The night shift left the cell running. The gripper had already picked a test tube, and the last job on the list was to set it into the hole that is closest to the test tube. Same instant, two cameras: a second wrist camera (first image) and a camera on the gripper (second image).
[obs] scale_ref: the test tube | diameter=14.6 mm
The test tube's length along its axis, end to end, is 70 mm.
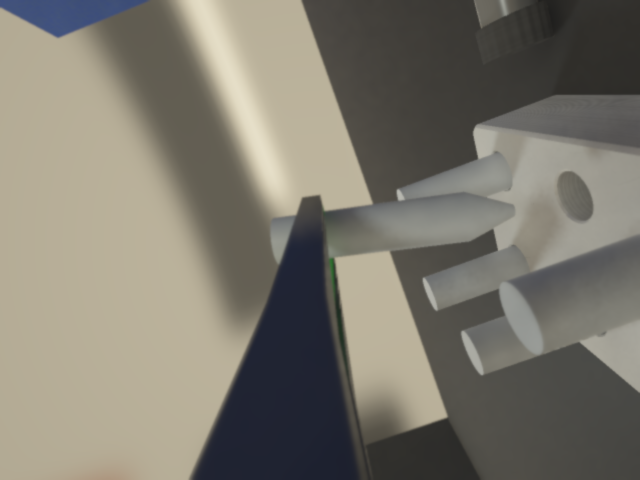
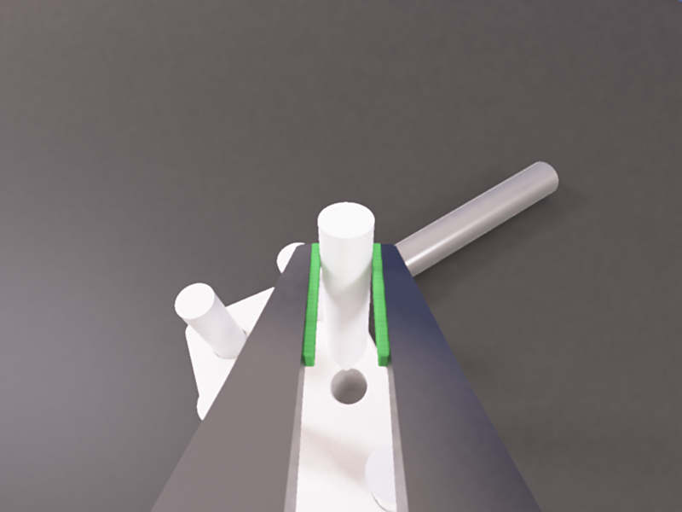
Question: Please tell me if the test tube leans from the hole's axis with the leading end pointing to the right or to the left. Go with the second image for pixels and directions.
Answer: left
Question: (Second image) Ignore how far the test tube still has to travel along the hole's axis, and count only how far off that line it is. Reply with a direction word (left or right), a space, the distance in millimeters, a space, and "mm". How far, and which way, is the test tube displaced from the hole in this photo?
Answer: right 1.4 mm
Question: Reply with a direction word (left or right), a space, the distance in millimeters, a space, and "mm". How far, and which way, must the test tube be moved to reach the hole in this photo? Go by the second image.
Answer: left 1.4 mm
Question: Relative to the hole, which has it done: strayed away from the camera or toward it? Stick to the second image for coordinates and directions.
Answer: away
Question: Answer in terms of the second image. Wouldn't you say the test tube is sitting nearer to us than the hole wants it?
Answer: No
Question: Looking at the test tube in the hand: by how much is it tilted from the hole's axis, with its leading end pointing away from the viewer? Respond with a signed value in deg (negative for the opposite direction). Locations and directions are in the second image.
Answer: -10
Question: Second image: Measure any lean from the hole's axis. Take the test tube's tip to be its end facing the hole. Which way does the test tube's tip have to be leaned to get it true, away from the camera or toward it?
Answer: Away
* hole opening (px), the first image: [572, 196]
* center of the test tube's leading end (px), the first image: [513, 210]
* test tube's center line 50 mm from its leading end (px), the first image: [341, 232]
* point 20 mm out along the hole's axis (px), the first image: [505, 221]
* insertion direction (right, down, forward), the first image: [0.94, -0.35, -0.05]
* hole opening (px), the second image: [348, 385]
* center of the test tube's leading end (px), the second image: [346, 365]
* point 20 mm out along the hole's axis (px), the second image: [343, 368]
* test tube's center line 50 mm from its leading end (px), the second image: [346, 273]
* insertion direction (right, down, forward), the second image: [0.11, 0.55, 0.83]
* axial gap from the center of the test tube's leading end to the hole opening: 16.3 mm
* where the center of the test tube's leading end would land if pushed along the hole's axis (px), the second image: [350, 379]
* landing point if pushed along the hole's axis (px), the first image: [567, 190]
